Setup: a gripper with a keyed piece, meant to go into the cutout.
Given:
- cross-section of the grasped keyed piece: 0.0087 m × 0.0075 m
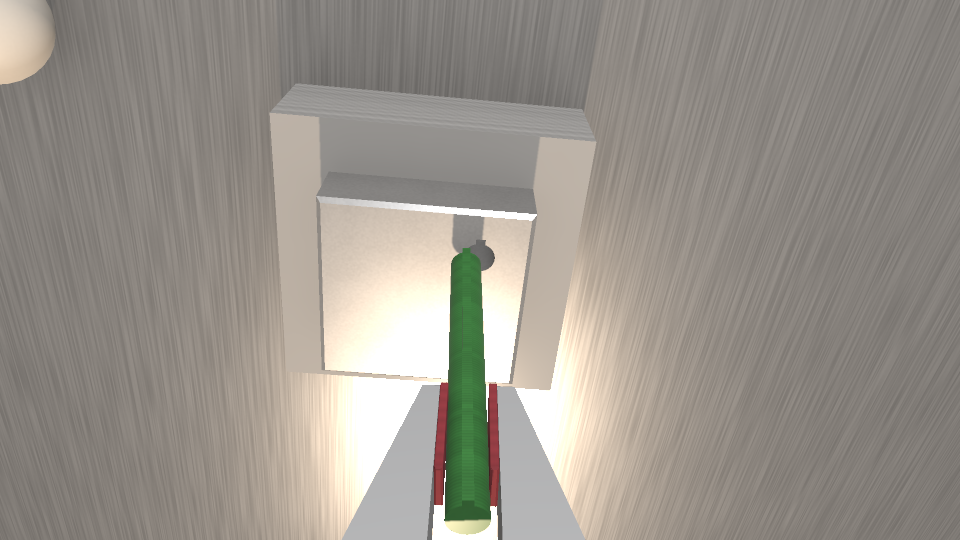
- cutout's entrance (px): x=479, y=257
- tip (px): x=466, y=264
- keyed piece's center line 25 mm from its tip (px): x=466, y=327
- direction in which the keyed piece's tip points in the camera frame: [-0.02, -0.56, 0.83]
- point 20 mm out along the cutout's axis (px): x=479, y=300
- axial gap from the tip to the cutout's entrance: 3.8 mm
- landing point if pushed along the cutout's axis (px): x=466, y=257
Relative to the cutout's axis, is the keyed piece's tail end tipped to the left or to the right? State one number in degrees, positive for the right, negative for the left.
1
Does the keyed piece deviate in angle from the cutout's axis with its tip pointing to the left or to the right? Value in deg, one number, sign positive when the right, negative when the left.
-1
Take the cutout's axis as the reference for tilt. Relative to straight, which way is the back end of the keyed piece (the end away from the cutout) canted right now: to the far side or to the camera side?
Far side
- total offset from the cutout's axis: 3.3 mm
